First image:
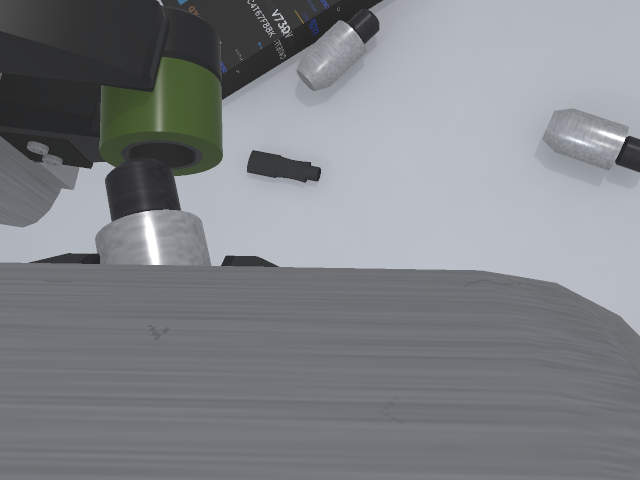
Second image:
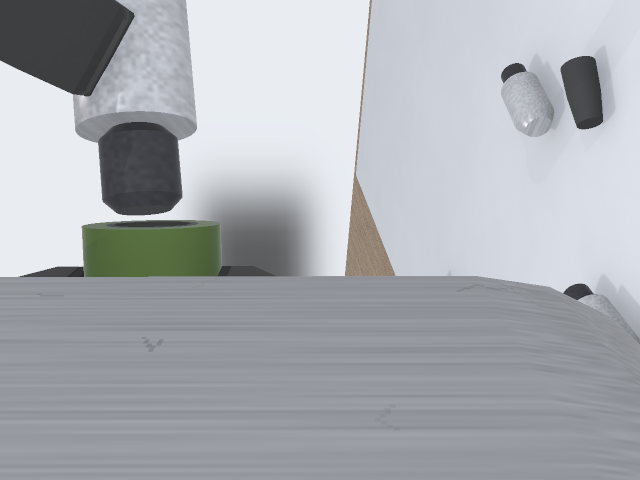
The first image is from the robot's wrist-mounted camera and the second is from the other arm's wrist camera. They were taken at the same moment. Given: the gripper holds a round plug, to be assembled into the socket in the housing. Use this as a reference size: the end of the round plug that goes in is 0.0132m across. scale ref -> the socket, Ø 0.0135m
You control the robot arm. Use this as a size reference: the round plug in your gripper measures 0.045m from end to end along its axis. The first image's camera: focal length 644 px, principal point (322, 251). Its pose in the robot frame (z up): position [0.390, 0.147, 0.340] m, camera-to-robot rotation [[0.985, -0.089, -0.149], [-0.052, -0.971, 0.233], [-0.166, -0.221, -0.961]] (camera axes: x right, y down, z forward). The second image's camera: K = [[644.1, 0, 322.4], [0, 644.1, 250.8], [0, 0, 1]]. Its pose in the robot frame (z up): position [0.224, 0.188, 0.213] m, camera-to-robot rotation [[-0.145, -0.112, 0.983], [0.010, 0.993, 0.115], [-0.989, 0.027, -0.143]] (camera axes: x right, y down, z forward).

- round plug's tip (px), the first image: (138, 169)
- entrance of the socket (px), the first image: (162, 155)
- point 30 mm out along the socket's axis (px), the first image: (162, 305)
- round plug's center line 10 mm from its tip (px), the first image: (146, 214)
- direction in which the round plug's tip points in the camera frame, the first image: [-0.25, -0.91, 0.32]
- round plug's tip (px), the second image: (144, 210)
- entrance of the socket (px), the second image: (153, 224)
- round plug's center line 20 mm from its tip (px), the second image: (135, 96)
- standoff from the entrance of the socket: 3 mm
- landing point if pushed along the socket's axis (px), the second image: (144, 226)
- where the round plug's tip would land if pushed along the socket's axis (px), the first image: (138, 156)
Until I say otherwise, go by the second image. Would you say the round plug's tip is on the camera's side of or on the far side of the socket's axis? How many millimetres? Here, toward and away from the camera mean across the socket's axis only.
5 mm to the camera's side
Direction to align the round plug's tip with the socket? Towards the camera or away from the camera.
away
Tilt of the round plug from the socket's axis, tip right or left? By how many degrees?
2° right
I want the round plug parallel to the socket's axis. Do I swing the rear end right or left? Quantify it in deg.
2° right
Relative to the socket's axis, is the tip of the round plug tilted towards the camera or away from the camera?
towards
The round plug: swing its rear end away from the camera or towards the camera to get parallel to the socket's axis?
towards
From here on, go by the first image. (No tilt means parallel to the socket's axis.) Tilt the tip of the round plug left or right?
Right
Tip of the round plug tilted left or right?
Left
